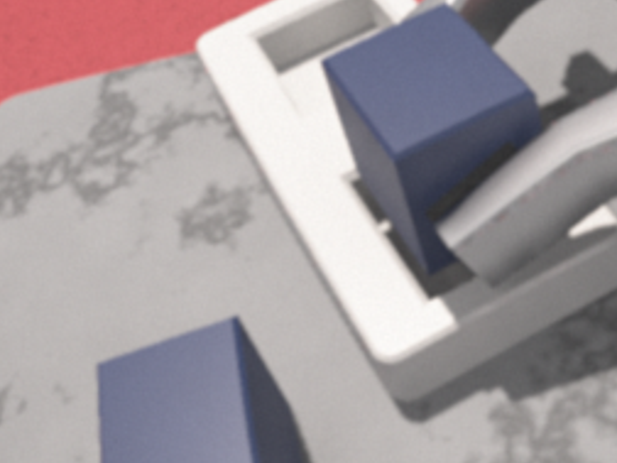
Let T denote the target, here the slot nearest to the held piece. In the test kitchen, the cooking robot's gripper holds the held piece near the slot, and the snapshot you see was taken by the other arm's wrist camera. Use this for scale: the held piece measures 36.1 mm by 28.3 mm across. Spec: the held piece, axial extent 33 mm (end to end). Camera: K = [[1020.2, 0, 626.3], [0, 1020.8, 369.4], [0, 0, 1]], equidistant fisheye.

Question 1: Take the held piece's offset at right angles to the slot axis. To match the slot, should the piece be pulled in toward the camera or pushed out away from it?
Pulled in
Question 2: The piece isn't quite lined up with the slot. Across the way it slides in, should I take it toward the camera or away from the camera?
toward
